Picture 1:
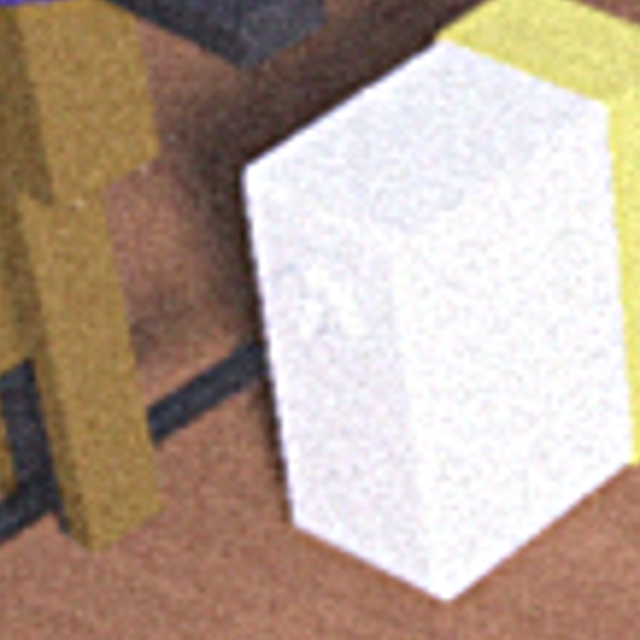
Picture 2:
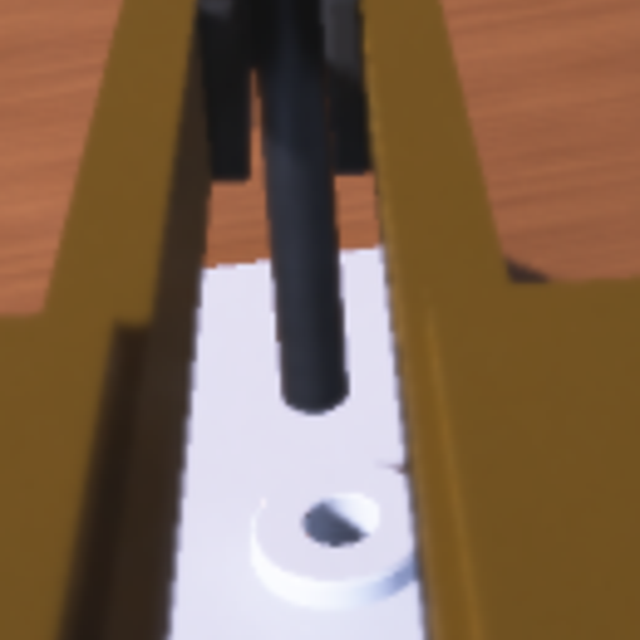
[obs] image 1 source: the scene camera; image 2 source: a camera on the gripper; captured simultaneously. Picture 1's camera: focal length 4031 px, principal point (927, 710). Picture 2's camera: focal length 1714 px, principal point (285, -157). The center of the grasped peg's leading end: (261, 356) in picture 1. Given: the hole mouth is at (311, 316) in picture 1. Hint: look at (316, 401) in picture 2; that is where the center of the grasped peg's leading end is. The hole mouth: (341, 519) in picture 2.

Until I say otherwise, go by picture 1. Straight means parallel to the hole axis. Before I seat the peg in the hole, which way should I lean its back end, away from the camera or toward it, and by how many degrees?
Toward the camera, by 4 degrees.
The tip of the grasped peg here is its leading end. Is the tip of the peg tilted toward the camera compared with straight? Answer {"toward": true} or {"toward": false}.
{"toward": true}
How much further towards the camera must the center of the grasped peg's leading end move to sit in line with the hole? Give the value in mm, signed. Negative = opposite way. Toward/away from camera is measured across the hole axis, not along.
-0.2
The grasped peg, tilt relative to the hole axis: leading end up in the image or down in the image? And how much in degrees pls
2 degrees down
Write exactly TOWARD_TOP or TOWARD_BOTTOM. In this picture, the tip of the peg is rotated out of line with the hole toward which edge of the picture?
TOWARD_BOTTOM
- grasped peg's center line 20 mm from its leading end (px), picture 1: (154, 424)
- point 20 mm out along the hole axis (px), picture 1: (213, 384)
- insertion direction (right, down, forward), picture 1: [0.59, -0.53, 0.60]
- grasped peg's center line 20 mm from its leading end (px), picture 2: (298, 168)
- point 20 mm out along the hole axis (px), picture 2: (307, 301)
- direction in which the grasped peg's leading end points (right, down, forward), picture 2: [0.07, 0.96, 0.27]
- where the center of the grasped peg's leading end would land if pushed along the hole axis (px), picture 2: (334, 517)
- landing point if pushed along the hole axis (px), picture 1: (314, 319)
